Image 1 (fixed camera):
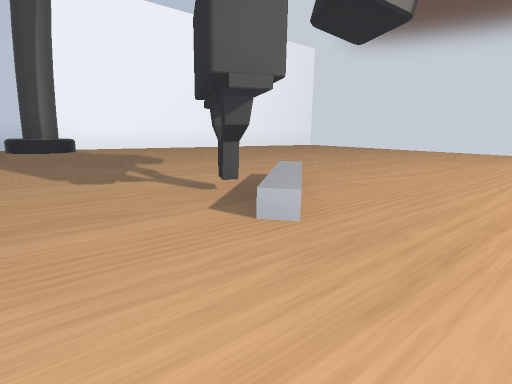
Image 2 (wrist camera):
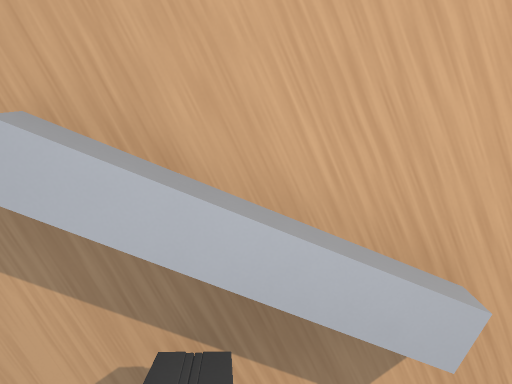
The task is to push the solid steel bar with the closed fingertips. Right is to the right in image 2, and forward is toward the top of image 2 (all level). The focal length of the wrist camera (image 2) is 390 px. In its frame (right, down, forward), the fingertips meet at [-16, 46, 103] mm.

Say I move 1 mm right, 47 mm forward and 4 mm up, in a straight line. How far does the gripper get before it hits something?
About 20 mm

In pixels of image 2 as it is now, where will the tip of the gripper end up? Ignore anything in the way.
[189, 203]

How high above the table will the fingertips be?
12 mm
